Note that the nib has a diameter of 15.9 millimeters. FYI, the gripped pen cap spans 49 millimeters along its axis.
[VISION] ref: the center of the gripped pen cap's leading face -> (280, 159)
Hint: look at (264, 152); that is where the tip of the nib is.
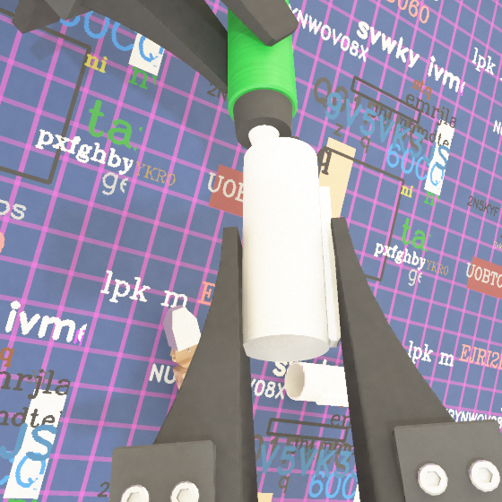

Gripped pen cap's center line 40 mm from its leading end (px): (284, 307)
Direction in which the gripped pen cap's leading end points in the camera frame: [0.00, -0.86, 0.50]
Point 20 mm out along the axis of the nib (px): (267, 220)
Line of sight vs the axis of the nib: 53°
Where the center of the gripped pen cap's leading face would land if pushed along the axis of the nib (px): (279, 154)
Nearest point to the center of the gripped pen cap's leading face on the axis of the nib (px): (264, 157)

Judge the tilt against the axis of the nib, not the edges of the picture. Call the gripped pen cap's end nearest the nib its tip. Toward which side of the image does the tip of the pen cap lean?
Right

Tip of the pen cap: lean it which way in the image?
Left

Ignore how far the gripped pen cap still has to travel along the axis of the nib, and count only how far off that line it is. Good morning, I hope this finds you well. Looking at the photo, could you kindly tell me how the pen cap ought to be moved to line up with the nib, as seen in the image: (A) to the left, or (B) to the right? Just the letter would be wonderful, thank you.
A
